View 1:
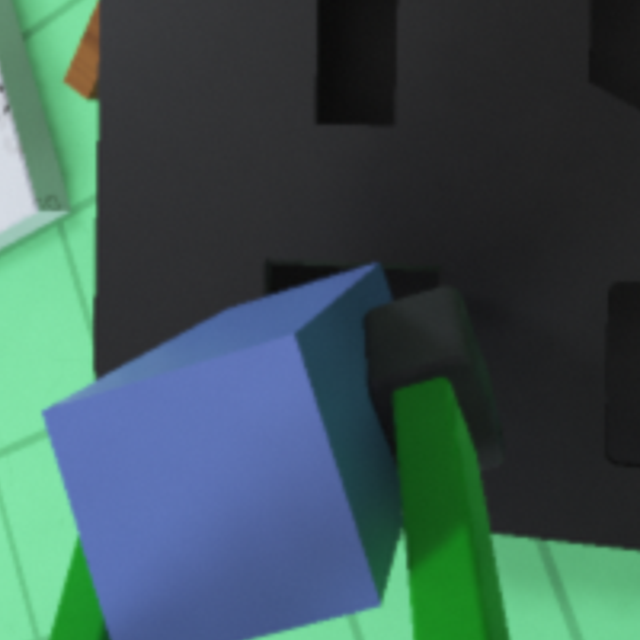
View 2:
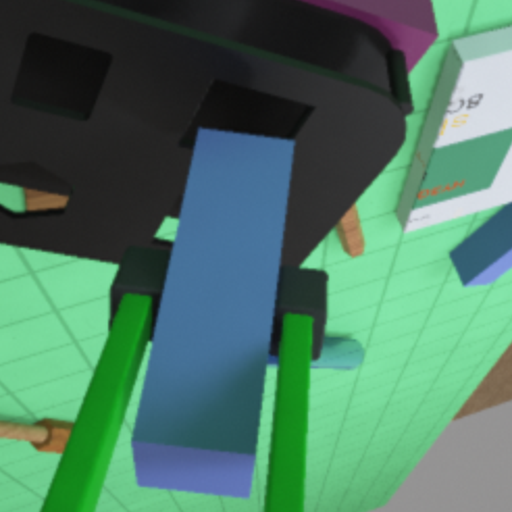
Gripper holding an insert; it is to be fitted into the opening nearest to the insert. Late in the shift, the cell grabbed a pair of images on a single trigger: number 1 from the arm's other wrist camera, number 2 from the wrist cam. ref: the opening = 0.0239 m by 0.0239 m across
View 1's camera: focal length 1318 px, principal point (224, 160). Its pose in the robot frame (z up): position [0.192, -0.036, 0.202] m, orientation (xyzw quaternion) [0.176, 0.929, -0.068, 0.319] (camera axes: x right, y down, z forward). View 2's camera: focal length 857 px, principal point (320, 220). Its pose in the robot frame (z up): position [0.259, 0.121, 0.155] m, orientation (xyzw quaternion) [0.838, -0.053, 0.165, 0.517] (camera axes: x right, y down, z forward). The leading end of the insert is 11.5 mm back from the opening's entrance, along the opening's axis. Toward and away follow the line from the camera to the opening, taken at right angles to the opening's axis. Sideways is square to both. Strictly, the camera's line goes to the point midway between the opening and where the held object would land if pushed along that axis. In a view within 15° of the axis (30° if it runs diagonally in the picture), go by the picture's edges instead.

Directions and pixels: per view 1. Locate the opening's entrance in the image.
(350, 354)
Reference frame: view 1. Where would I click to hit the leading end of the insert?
(327, 363)
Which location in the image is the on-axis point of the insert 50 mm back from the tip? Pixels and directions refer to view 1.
(259, 444)
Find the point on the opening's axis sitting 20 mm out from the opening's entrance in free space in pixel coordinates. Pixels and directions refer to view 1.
(307, 374)
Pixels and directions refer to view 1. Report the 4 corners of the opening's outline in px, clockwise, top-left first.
(269, 263), (437, 271), (434, 448), (266, 432)
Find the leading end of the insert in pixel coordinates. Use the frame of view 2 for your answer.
(244, 165)
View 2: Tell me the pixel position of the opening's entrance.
(244, 126)
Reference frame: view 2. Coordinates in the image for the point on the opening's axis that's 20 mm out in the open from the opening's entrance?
(246, 195)
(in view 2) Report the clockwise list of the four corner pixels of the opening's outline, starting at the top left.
(214, 81), (312, 107), (271, 166), (180, 144)
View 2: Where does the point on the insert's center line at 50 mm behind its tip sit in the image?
(212, 359)
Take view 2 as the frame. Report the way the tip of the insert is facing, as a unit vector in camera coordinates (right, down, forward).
[0.07, -0.79, 0.61]
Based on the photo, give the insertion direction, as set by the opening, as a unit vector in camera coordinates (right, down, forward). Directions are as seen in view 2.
[-0.06, -0.83, 0.56]
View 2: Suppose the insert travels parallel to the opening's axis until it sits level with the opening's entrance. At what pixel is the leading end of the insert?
(243, 127)
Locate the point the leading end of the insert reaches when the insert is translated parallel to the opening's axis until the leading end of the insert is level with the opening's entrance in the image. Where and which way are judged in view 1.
(350, 352)
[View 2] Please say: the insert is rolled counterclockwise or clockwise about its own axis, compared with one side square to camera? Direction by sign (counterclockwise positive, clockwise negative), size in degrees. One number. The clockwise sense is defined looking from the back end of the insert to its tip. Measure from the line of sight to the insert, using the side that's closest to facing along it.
3
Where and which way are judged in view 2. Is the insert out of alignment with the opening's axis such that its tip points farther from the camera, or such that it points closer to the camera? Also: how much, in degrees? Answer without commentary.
farther, 4°
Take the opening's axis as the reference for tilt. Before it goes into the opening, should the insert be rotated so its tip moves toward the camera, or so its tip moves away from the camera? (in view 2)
It should be rotated so its tip moves toward the camera.
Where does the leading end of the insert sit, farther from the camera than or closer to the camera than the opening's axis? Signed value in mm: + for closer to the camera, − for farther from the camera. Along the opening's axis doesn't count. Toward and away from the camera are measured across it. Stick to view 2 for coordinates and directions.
-0.2
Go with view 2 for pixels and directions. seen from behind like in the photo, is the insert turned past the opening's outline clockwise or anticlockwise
anticlockwise
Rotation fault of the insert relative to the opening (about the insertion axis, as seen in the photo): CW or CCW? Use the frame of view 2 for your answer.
CCW
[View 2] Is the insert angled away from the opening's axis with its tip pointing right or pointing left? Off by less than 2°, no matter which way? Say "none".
right
